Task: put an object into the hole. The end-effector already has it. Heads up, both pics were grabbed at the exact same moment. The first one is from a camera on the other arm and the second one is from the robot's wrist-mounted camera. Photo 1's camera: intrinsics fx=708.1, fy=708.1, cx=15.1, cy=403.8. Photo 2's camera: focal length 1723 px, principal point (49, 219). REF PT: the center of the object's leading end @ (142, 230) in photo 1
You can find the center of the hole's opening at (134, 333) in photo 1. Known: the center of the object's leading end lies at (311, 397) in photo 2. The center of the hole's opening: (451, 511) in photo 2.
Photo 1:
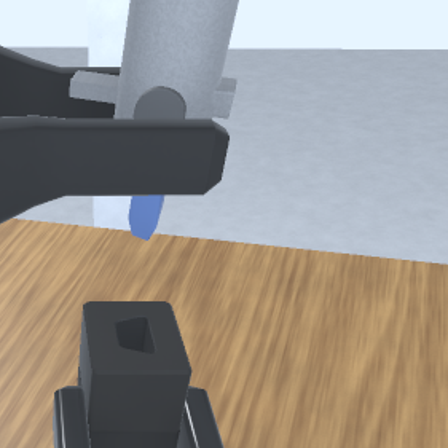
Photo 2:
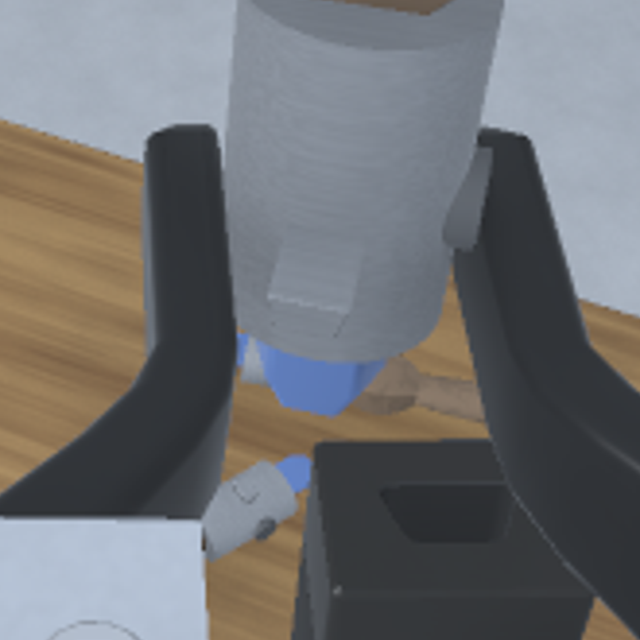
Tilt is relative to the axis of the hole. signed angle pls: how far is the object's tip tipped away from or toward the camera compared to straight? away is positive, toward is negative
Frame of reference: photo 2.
-3°
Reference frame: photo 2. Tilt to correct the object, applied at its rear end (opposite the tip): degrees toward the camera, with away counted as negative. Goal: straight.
3°
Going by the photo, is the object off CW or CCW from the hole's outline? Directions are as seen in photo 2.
It's off 16° CW.
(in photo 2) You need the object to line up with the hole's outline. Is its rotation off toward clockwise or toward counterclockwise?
It's off toward clockwise.
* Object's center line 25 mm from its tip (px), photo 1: (177, 32)
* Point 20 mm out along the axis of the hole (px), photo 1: (152, 194)
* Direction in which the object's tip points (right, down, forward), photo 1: [-0.05, 0.74, 0.67]
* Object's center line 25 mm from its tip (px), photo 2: (357, 77)
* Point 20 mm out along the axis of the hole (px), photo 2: (495, 304)
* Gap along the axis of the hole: 10.4 mm
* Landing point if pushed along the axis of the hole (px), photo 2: (300, 498)
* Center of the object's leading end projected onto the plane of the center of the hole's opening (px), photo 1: (134, 295)
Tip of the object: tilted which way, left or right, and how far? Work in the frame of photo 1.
3° to the left
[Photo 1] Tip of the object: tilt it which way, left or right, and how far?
3° to the right
